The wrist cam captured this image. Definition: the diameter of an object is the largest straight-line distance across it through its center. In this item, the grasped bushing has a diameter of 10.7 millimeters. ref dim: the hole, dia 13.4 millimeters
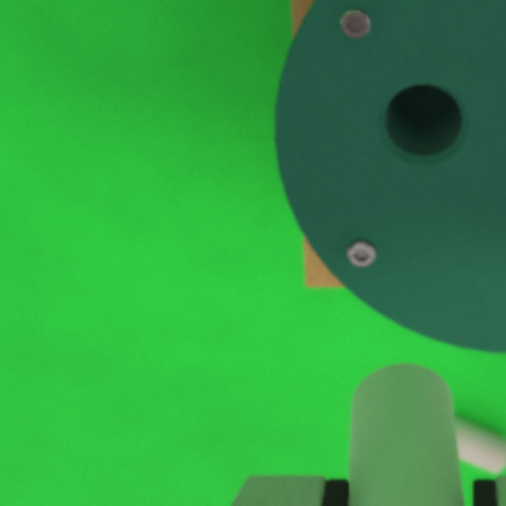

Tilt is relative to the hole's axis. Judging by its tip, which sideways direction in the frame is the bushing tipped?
Left
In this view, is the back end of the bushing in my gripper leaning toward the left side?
No
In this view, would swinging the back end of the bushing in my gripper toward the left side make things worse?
No
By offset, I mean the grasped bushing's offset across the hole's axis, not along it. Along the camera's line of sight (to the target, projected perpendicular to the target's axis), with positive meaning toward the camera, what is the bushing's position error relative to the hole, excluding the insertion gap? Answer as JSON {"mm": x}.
{"mm": -6.1}
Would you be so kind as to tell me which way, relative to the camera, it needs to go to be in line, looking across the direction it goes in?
Toward the camera
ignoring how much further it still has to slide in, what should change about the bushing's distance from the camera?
make it closer
